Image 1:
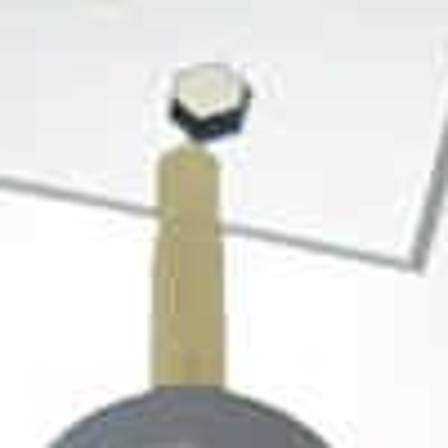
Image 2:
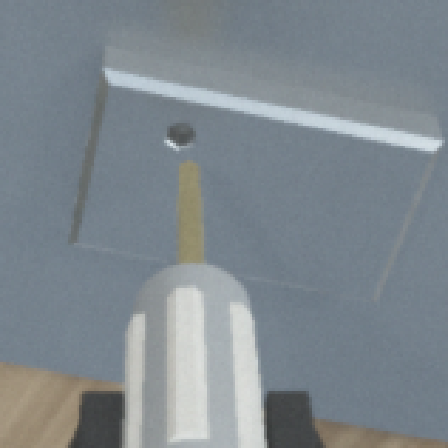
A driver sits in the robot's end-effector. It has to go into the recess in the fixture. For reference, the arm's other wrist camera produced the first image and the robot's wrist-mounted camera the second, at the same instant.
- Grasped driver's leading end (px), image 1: [188, 172]
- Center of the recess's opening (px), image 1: [210, 104]
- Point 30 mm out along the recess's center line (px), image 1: [224, 296]
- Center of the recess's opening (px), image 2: [180, 135]
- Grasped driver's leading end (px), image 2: [188, 170]
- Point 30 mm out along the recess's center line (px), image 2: [178, 237]
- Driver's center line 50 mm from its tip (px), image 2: [192, 354]
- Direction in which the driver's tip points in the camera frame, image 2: [0.00, -0.60, 0.80]
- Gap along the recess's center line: 11.3 mm
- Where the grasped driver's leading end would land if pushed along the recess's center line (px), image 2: [189, 135]
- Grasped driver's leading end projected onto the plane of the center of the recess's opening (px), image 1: [184, 107]

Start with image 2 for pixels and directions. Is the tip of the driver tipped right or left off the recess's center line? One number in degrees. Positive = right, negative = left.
-0.9

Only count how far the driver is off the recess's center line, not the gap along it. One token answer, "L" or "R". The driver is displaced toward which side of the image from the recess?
R

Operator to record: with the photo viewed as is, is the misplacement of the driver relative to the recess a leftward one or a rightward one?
Rightward

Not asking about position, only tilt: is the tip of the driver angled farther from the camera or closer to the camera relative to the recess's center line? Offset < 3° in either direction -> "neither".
Farther

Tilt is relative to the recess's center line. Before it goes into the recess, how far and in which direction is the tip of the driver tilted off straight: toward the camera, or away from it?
3.7° away from the camera

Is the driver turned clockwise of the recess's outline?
No.

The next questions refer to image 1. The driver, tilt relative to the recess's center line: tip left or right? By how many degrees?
Right, 1.2°
